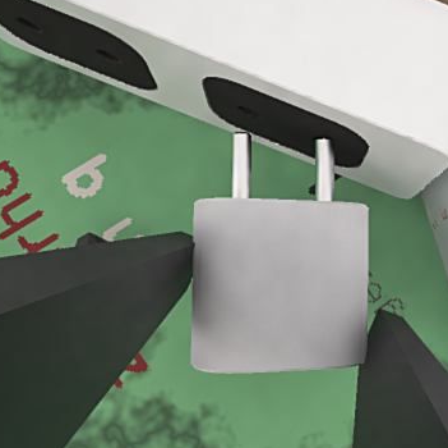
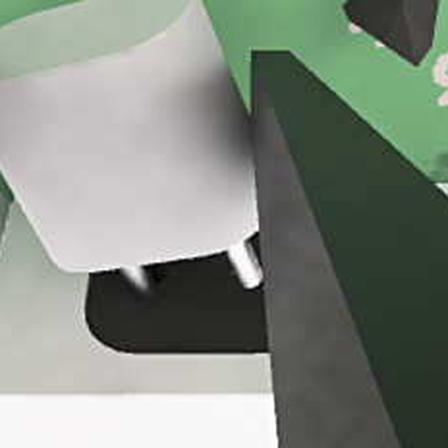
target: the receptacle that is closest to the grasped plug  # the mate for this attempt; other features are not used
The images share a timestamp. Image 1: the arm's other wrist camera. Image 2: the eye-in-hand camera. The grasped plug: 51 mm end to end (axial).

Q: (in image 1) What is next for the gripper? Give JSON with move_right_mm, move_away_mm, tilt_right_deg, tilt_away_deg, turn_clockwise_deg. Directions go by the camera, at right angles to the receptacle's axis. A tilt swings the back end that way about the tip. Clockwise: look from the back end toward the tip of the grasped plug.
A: {"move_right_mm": -0.5, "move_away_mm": 6.7, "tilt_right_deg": -21, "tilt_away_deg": -5, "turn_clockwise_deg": -10}
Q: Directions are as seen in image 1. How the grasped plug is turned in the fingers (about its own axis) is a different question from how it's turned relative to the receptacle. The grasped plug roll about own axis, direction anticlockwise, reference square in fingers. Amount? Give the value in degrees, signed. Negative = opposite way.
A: -11
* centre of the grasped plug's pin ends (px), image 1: (284, 136)
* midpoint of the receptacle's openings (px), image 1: (285, 127)
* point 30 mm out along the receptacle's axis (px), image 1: (238, 244)
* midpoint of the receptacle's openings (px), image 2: (205, 272)
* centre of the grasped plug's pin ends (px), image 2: (197, 287)
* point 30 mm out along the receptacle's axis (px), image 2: (203, 140)
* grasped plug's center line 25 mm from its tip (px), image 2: (139, 170)
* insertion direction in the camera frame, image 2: [0.01, 0.85, 0.52]
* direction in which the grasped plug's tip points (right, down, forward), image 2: [0.35, 0.85, 0.39]
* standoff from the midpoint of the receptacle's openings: 0.4 cm
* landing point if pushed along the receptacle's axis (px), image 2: (198, 303)
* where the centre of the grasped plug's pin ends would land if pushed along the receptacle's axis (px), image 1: (290, 119)
